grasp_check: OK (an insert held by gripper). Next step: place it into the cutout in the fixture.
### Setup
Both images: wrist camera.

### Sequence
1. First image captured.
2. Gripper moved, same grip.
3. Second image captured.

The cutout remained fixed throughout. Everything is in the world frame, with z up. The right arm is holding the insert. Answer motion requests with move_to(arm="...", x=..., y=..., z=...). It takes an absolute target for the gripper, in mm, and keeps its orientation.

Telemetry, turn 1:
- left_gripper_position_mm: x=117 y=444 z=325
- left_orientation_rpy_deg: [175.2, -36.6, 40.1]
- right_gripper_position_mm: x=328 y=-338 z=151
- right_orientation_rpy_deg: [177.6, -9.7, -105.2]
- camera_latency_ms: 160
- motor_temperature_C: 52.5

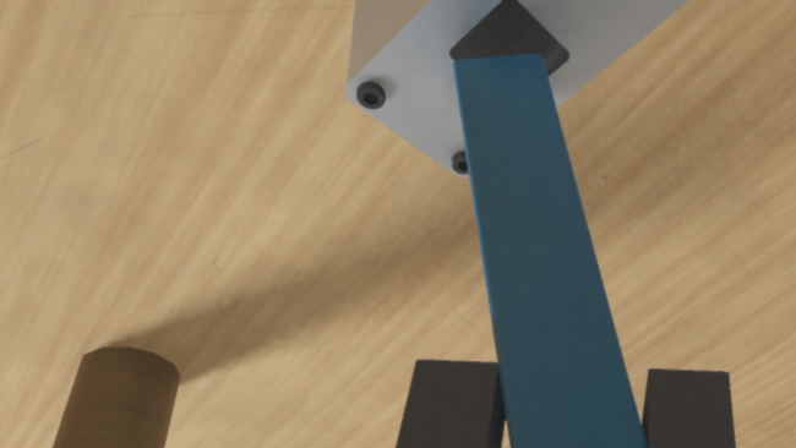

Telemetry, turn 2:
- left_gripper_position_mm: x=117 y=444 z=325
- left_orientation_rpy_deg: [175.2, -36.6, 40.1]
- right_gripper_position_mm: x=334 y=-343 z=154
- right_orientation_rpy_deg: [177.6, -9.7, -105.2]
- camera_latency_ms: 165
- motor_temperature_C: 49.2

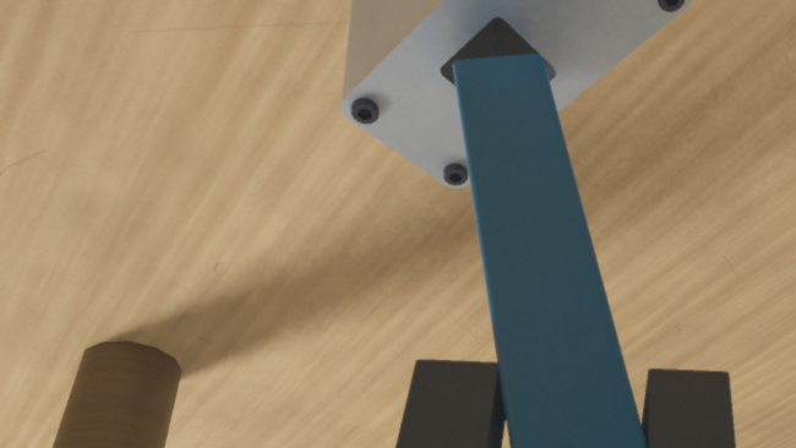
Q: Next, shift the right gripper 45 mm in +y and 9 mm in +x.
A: move_to(arm="right", x=343, y=-298, z=154)

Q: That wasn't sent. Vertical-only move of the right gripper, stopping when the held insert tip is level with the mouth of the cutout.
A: move_to(arm="right", x=334, y=-343, z=145)
